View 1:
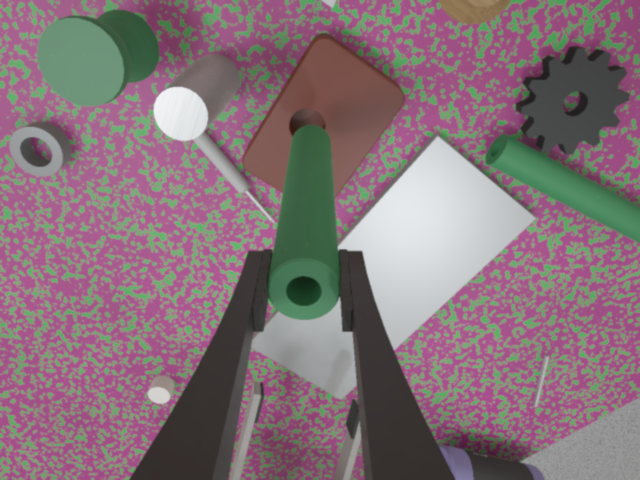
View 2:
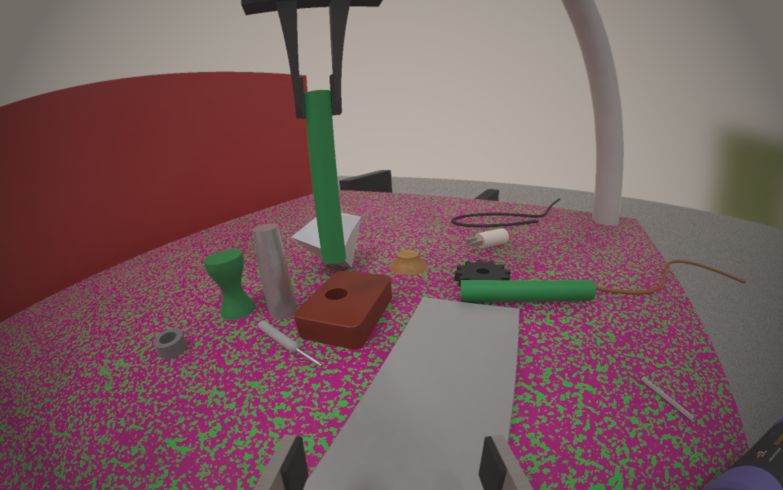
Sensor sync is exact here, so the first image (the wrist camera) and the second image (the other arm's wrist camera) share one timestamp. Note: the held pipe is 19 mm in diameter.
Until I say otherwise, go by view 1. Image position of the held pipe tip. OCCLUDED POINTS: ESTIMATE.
(311, 144)
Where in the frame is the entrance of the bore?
(307, 126)
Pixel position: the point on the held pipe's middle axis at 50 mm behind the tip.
(309, 182)
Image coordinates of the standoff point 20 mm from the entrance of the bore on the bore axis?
(306, 137)
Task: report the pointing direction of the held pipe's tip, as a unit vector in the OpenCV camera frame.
[0.00, -0.47, 0.89]
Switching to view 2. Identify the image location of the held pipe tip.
(334, 258)
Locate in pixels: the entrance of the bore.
(336, 293)
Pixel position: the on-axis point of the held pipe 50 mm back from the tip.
(326, 196)
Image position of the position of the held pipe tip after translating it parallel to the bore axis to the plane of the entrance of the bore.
(339, 293)
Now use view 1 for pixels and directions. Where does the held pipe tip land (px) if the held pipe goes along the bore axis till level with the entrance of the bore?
(312, 127)
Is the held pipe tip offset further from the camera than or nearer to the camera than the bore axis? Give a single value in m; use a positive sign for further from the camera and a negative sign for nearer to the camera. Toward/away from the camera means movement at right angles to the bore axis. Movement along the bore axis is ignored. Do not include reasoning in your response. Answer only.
+0.0001
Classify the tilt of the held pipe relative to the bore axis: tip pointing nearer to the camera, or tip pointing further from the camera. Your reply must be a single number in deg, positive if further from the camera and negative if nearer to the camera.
0.0
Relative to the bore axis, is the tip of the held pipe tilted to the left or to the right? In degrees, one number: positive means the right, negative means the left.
0.0
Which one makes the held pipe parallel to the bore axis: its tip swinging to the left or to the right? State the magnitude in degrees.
0.0 degrees
